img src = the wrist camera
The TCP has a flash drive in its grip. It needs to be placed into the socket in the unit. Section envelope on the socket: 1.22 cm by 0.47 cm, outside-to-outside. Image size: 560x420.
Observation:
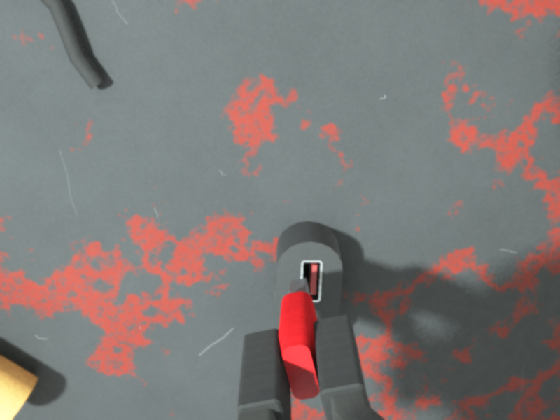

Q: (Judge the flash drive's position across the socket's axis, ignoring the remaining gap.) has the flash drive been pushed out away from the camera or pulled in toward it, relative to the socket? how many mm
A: pushed out away from the camera, 1.0 mm
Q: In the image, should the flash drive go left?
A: No
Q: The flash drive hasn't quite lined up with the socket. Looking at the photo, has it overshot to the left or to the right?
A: It has overshot to the left.
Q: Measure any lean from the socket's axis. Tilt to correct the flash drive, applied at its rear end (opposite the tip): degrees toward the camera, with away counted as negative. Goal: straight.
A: -4.8°
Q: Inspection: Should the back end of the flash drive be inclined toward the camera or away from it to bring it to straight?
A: The back end should be inclined 4.8° away from the camera.
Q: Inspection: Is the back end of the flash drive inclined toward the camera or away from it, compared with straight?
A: The back end is inclined 4.8° toward the camera.
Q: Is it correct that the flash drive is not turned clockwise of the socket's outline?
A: Yes
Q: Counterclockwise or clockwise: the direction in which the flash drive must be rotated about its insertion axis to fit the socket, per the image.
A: clockwise
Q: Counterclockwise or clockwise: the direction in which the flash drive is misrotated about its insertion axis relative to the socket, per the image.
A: counterclockwise
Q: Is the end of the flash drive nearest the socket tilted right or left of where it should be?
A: right
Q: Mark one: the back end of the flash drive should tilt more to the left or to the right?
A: right
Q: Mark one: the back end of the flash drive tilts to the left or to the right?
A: left
